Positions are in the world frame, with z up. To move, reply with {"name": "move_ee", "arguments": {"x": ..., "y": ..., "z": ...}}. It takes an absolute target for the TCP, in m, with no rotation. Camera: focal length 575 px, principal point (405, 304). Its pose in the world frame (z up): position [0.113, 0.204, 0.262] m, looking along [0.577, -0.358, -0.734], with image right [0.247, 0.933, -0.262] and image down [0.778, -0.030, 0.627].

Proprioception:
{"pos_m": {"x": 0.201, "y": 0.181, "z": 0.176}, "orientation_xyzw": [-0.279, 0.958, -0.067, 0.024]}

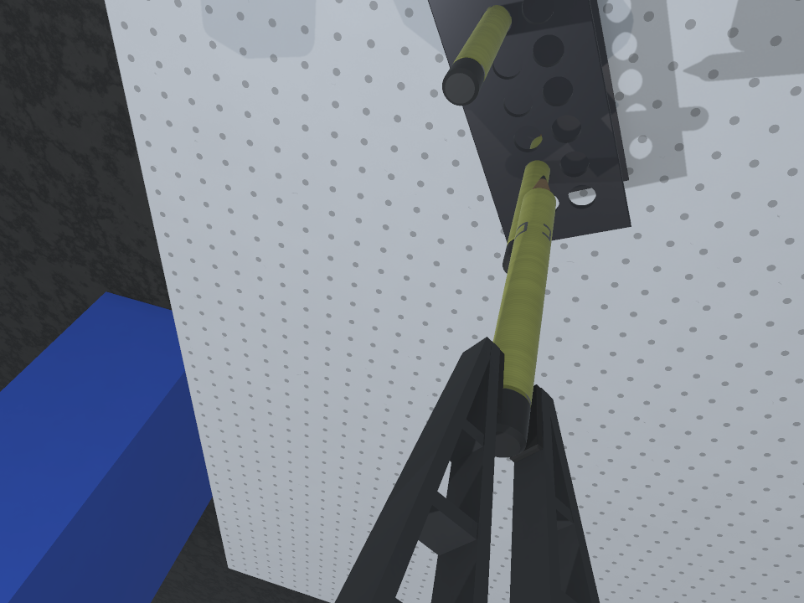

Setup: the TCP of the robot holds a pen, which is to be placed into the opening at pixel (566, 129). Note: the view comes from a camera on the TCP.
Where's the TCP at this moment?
{"x": 0.201, "y": 0.181, "z": 0.176}
